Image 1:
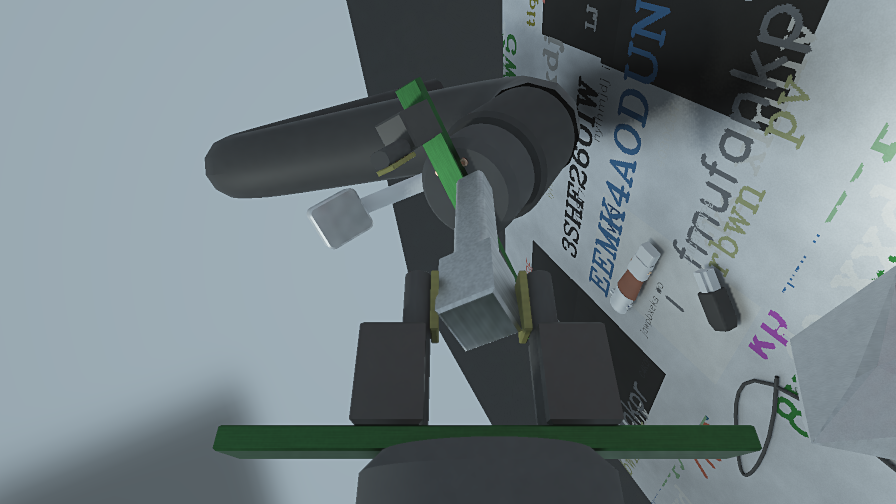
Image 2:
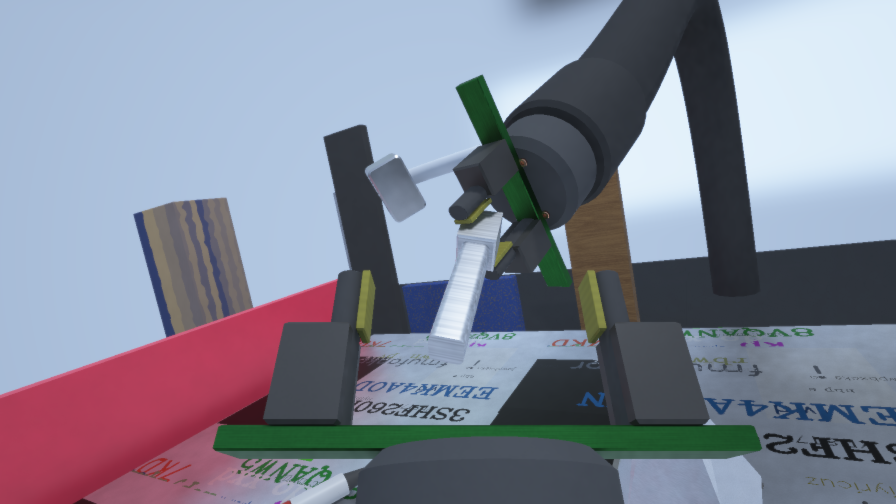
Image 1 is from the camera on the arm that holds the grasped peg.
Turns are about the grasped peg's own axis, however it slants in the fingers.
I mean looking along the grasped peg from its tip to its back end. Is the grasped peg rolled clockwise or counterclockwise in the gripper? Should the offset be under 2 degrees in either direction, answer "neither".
clockwise
